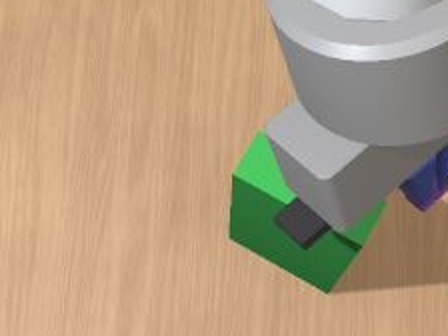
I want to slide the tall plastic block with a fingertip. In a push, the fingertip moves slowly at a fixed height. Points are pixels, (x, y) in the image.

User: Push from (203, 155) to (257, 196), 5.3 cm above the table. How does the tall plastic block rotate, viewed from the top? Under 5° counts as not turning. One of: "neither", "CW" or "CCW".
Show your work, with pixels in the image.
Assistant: In the image, it goes mostly right.
The center of mass is at (297, 222). Projected to the push's height, it's at (295, 227).
The push's line passes through the center of mass.
Pushing right, through the center of mass, slides it with almost no turn.
Answer: neither
